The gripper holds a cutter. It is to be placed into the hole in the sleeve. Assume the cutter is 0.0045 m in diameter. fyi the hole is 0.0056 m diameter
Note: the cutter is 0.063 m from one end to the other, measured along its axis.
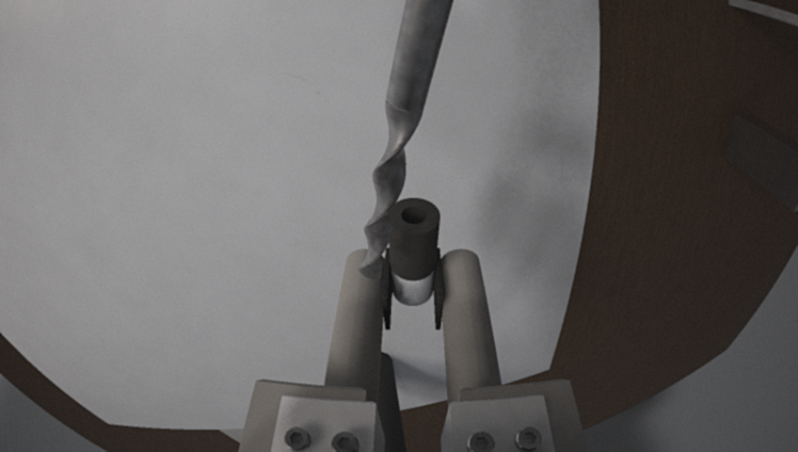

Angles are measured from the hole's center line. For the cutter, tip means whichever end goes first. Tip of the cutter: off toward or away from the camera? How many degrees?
Away, 3°
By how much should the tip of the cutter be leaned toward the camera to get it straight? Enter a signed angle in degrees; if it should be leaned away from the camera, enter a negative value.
3°
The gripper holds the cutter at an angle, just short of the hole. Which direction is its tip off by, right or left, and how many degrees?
Left, 11 degrees
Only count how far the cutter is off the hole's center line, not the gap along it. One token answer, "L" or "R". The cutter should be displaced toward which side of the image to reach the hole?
R
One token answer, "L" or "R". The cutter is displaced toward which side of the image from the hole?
L
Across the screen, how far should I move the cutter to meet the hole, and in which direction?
10 mm to the right
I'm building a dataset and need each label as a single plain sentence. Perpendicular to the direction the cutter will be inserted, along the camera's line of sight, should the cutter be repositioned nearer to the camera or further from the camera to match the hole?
It should be repositioned further from the camera.
